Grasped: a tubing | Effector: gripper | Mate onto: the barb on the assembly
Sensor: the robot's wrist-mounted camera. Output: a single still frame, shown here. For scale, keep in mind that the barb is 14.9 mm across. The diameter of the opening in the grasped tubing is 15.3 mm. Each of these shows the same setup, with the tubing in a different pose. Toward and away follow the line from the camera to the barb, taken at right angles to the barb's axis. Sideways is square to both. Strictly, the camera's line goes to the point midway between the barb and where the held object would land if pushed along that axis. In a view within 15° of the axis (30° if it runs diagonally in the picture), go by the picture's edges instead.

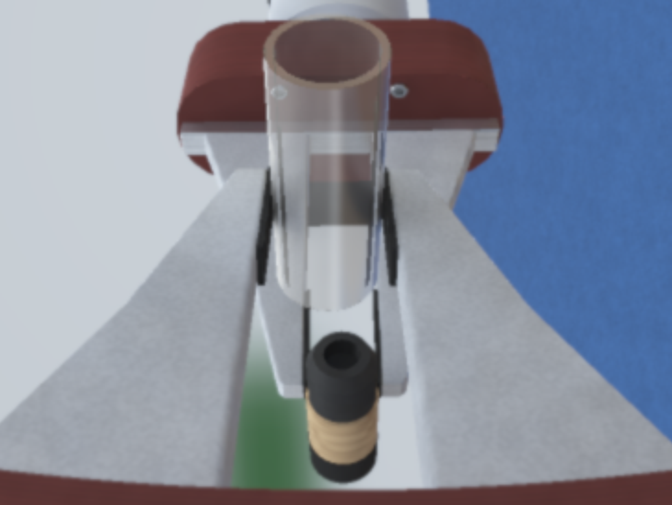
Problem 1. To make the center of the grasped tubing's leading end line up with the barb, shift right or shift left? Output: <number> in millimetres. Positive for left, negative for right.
-2.3
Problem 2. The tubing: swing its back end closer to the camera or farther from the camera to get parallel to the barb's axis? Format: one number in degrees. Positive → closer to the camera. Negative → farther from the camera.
0.4
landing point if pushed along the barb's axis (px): x=330, y=357

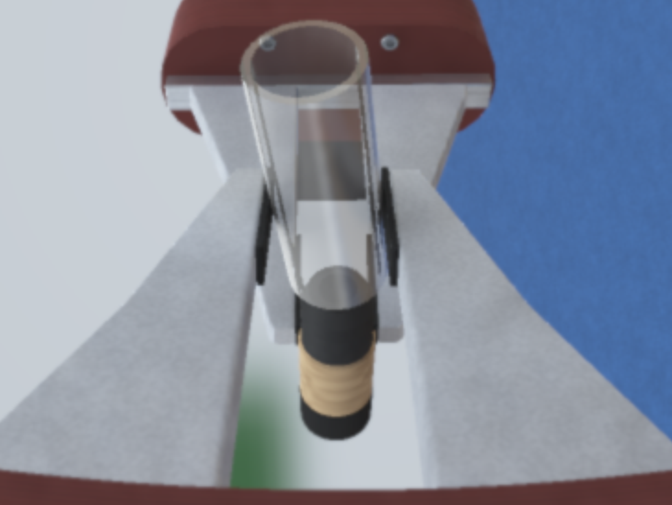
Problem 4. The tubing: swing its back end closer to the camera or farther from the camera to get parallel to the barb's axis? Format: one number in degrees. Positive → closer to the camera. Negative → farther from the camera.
-4.3
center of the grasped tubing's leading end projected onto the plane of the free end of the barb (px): x=337, y=307

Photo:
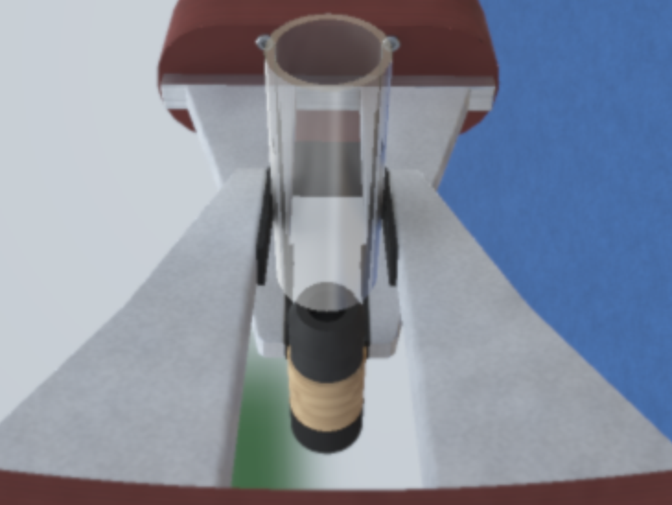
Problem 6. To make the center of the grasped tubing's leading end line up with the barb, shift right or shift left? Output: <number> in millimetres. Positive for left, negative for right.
0.0
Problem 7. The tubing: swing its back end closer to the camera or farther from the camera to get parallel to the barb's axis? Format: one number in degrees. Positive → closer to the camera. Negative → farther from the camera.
0.0
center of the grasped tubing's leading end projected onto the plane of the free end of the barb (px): x=327, y=306

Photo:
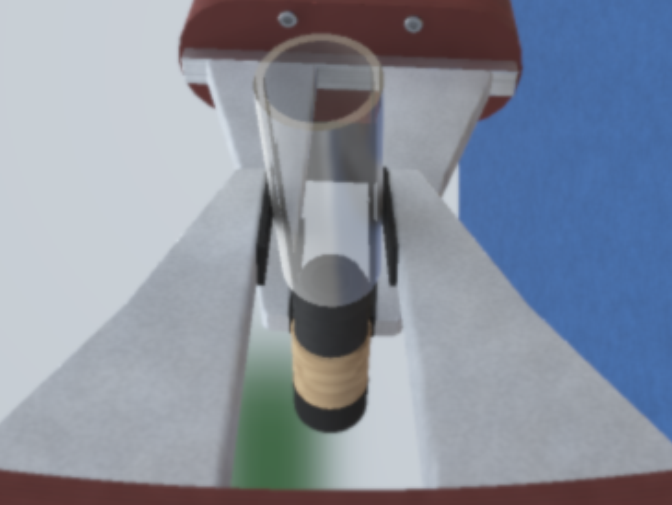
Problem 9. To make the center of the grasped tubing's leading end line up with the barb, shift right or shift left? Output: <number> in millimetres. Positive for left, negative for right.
0.0
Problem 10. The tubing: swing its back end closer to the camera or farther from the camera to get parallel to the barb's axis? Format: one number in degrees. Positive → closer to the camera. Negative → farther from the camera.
-8.6
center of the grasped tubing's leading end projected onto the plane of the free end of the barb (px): x=331, y=277

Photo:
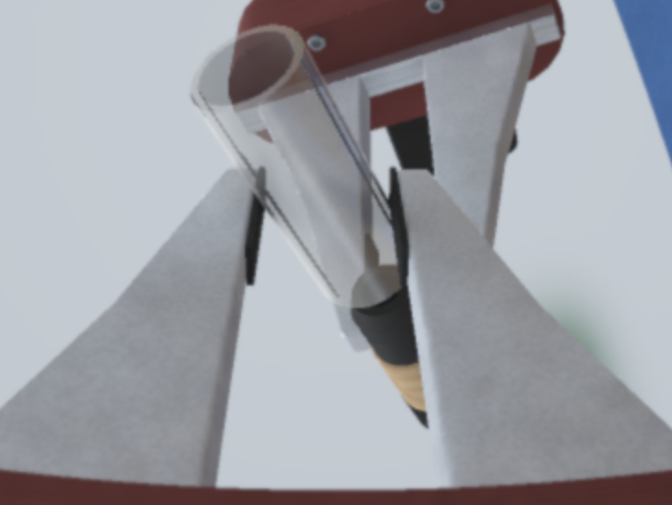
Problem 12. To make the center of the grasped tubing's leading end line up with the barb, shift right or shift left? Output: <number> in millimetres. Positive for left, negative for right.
0.1
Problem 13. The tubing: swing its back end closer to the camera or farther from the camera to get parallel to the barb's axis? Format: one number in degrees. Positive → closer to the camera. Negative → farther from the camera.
-0.3
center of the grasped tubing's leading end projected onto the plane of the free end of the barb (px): x=381, y=290

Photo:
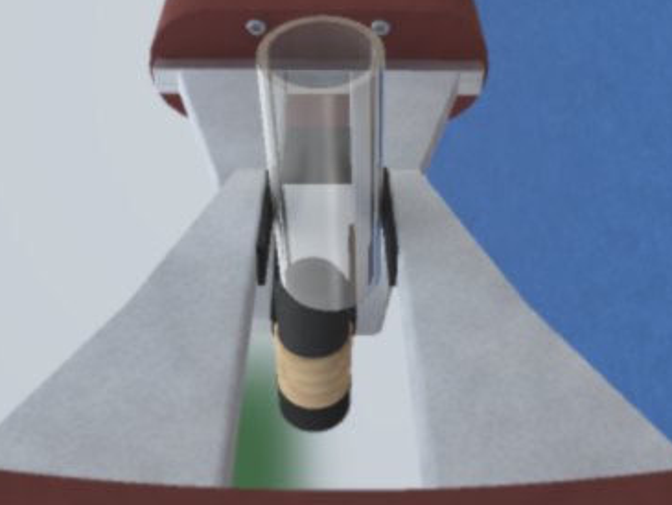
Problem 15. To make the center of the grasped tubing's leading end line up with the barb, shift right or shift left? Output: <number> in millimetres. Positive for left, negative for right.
3.3
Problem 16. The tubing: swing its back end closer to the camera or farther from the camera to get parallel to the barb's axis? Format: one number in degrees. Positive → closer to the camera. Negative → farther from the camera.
-0.8
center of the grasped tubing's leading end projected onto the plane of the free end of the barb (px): x=330, y=298

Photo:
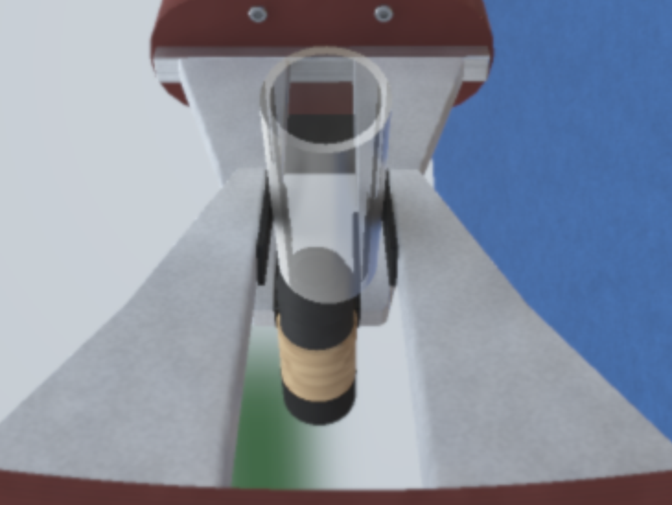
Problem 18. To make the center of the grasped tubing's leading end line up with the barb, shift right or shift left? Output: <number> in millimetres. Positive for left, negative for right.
2.4
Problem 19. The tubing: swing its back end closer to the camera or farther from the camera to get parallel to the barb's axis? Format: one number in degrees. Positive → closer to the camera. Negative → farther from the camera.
-12.7
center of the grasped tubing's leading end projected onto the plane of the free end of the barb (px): x=328, y=269
